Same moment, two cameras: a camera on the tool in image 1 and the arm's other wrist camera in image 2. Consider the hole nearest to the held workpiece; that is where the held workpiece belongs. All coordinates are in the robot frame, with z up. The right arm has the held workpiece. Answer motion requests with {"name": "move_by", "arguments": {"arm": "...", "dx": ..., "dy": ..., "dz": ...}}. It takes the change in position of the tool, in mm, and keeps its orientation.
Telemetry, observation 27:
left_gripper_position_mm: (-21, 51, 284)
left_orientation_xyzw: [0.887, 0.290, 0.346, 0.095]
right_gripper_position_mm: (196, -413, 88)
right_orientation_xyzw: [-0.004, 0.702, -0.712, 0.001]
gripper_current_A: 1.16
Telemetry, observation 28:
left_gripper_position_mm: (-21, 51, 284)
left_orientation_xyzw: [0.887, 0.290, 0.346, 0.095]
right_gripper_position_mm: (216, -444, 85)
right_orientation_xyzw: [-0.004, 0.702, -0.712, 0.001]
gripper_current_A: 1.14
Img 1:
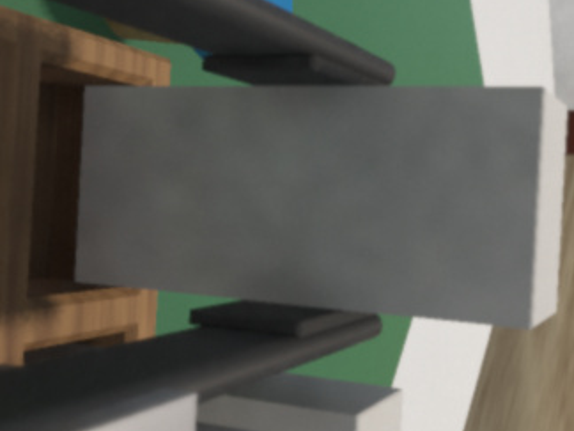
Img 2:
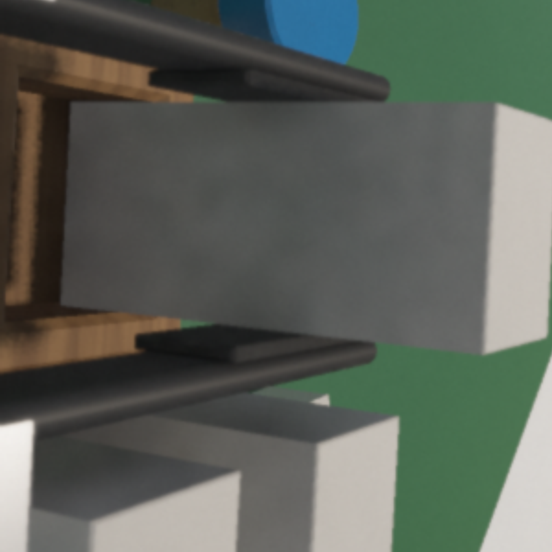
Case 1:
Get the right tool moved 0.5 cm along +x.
{"name": "move_by", "arguments": {"arm": "right", "dx": 5, "dy": 0, "dz": 0}}
